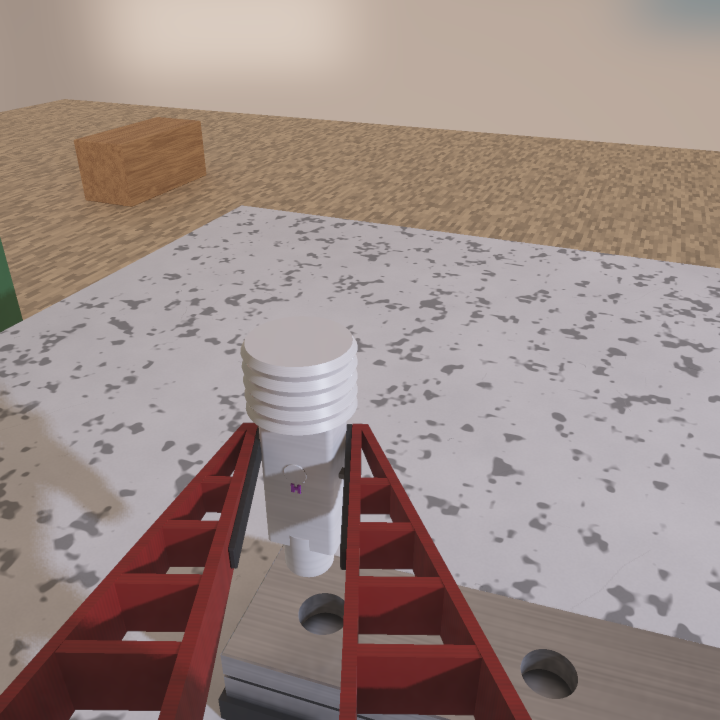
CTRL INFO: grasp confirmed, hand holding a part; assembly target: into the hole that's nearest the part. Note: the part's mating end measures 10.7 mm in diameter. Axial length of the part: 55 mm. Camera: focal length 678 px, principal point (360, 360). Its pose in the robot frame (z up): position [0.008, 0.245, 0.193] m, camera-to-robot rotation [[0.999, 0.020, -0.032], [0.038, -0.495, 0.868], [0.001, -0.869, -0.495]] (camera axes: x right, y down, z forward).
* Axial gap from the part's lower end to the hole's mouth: 19.9 mm
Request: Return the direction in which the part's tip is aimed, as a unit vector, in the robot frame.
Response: [0.00, 0.00, -1.00]
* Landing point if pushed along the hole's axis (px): (312, 621)
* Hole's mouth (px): (323, 613)
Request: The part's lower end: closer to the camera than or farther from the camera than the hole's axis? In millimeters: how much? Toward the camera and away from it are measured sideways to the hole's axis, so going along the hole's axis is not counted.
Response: Closer, 2.0 mm
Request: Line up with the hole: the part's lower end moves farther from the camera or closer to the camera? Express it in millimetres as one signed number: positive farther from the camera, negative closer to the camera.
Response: +2.0
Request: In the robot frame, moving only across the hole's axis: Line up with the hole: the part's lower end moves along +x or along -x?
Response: +x
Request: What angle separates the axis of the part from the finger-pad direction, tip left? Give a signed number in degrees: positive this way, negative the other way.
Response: 0.0
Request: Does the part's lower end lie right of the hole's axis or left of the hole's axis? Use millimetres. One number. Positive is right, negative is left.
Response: -2.7
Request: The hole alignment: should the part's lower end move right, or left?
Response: Right
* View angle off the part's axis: 44.1°
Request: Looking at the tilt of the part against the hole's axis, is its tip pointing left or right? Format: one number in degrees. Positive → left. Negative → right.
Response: 0.0
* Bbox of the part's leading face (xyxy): [286, 542, 332, 577]
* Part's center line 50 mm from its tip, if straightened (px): (299, 362)
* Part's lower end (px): (309, 559)
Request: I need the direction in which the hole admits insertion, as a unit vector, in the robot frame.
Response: [0.00, 0.00, -1.00]
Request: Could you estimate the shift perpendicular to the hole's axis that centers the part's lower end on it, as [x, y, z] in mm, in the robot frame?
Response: [2.5, 2.3, 0.0]
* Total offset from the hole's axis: 3.4 mm
